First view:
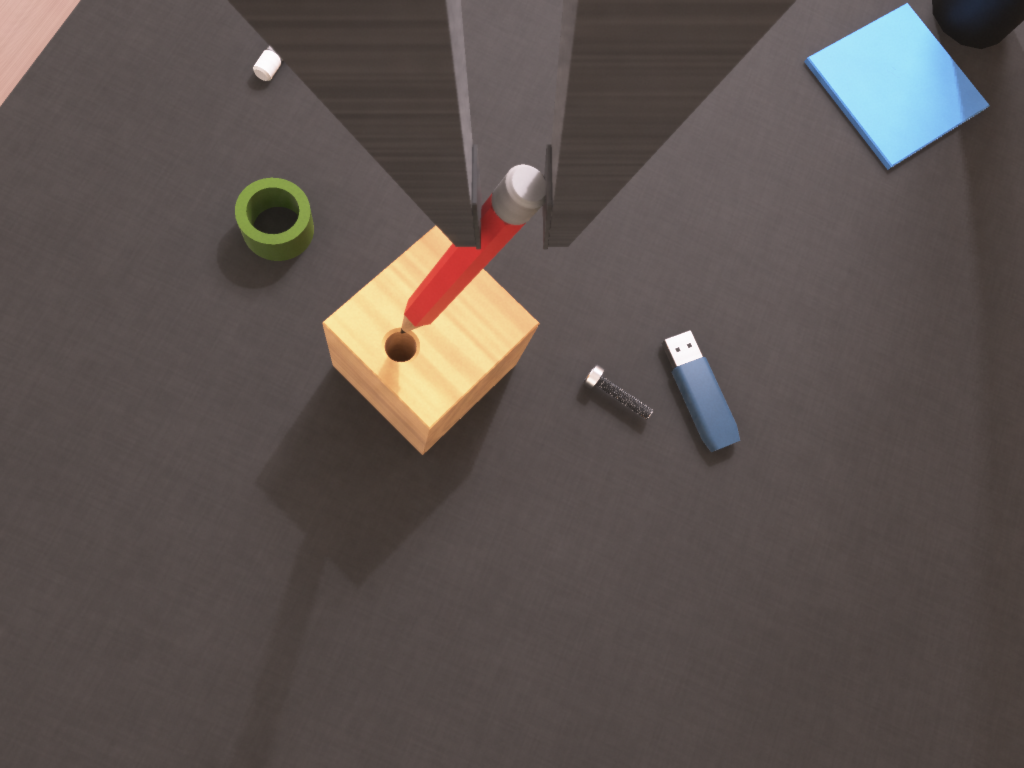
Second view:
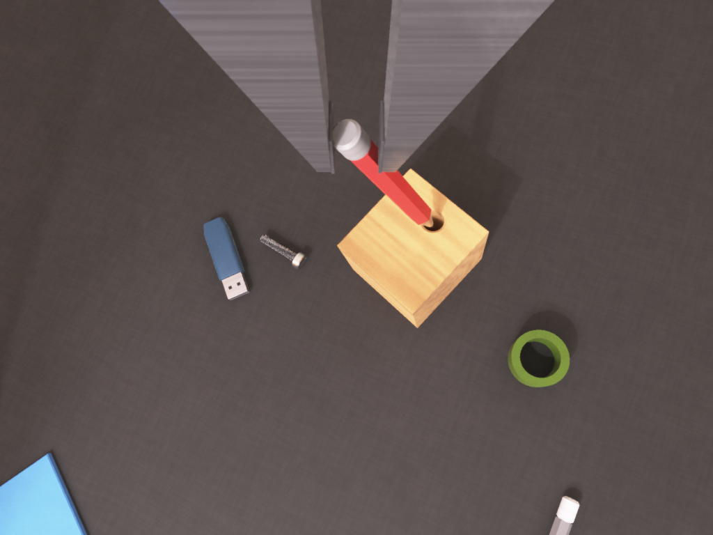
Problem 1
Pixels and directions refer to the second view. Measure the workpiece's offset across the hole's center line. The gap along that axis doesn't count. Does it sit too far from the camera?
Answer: No.
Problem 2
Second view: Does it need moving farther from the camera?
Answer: Yes.
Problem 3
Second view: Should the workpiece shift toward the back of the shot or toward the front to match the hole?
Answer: Toward the back
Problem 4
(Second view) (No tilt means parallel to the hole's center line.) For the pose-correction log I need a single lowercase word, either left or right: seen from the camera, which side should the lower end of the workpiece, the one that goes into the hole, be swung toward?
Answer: left
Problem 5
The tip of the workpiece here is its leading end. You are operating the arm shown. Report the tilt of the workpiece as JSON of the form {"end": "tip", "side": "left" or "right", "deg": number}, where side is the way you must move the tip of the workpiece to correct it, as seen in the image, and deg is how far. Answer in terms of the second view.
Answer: {"end": "tip", "side": "left", "deg": 14}
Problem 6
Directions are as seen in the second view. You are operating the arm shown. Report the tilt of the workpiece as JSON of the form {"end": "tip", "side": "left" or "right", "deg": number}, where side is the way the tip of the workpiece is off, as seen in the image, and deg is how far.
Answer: {"end": "tip", "side": "right", "deg": 14}
